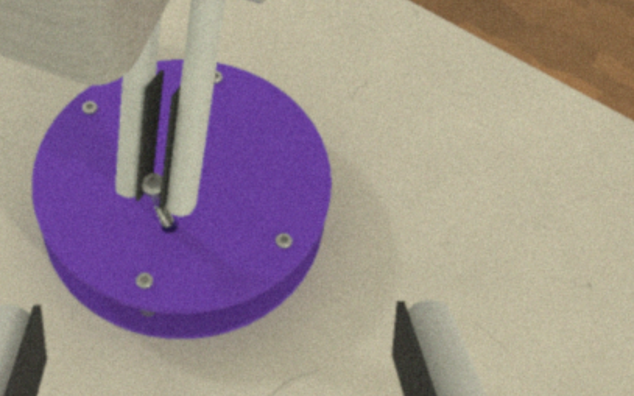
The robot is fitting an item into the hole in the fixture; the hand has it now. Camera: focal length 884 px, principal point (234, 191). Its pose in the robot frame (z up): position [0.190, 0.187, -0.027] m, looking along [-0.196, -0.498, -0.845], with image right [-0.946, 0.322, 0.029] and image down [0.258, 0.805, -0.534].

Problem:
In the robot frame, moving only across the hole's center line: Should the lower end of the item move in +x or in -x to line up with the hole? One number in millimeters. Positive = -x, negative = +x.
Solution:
+1
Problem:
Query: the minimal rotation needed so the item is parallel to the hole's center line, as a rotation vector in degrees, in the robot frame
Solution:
[9, -8, 0]
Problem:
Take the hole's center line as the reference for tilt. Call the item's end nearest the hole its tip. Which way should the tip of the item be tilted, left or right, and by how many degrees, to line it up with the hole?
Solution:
Left, 6 degrees
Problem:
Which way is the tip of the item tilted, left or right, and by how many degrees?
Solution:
Right, 6 degrees
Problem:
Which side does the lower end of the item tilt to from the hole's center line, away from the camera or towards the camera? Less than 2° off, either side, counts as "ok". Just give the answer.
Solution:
away
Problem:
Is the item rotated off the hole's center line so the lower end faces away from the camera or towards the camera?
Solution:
away
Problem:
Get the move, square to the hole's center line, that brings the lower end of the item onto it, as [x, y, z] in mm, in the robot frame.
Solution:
[-0.6, 0.0, 0.0]
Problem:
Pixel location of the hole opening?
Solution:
(169, 225)
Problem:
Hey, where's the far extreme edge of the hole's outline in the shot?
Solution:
(168, 217)
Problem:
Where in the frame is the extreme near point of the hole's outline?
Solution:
(169, 232)
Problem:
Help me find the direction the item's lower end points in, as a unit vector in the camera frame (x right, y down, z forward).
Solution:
[0.06, 0.36, 0.93]
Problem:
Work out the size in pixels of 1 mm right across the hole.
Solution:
3.3
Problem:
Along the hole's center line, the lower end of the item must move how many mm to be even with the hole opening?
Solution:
3 mm
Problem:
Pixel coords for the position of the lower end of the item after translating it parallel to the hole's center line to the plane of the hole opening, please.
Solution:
(167, 225)
